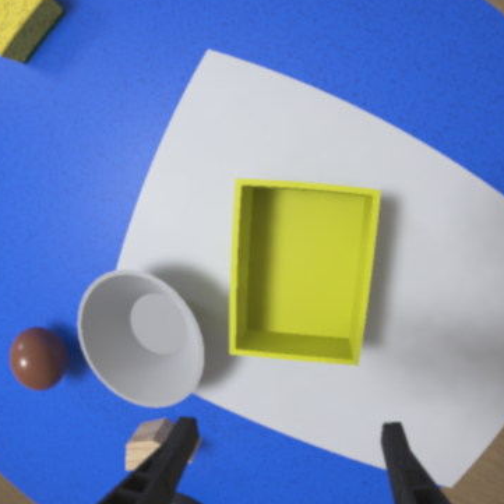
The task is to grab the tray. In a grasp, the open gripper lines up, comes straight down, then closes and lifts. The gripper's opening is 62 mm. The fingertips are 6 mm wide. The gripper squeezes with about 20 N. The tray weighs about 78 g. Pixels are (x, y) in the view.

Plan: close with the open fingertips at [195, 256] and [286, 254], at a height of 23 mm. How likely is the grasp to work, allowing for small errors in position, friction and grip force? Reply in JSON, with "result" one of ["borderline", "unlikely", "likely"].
{"result": "likely"}
